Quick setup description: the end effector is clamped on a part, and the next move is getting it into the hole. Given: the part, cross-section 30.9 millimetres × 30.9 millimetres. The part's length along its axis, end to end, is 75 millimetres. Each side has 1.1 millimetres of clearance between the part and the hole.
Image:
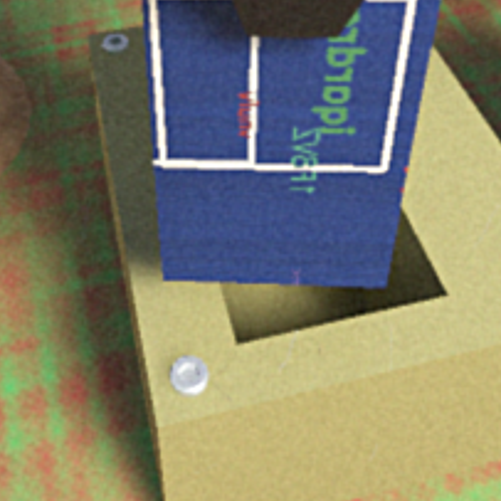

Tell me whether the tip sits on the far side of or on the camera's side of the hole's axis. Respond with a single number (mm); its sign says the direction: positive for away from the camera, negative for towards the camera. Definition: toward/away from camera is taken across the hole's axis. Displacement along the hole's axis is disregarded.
-2
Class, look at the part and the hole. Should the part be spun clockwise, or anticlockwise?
anticlockwise
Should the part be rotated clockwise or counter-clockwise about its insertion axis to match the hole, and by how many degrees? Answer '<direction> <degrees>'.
counter-clockwise 15
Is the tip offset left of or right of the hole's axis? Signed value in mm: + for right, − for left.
-6
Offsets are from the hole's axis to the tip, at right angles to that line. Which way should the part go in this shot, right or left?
It should go right.
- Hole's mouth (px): (308, 227)
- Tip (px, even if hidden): (270, 198)
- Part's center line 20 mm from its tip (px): (274, 106)
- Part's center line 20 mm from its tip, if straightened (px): (274, 107)
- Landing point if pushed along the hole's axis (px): (268, 234)
